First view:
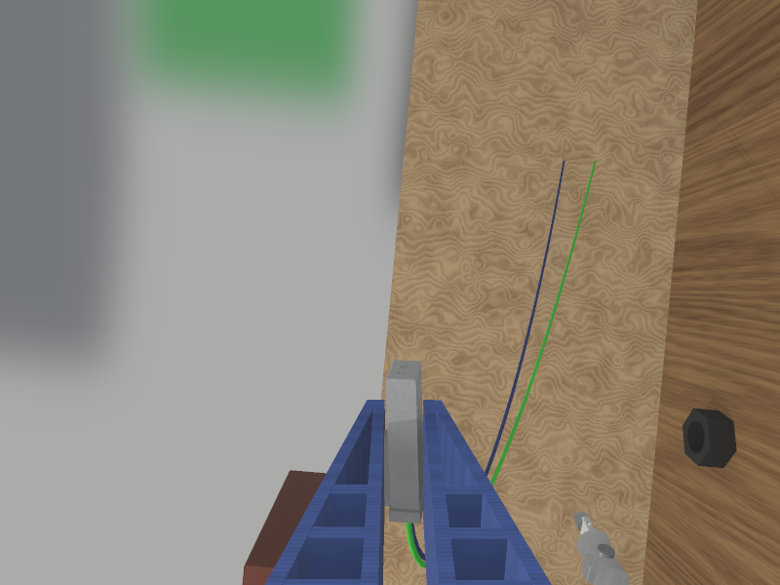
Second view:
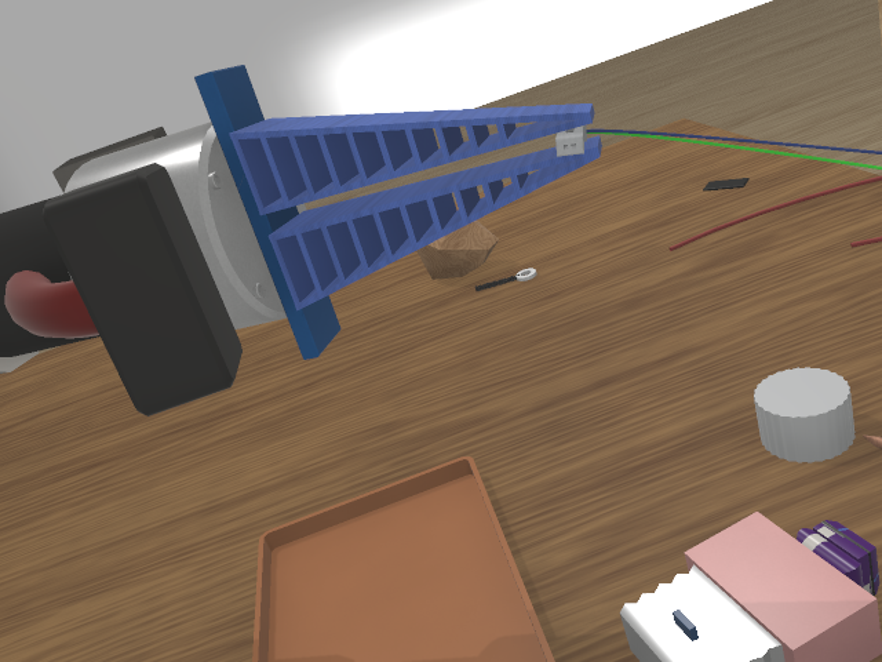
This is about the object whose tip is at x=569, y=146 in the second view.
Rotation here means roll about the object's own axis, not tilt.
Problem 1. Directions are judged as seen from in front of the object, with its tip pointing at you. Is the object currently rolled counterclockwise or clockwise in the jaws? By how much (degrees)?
Clockwise, 8 degrees
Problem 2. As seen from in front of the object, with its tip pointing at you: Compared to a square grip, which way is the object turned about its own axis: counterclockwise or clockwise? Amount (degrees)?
Clockwise, 8 degrees
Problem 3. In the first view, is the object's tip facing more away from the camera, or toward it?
Toward
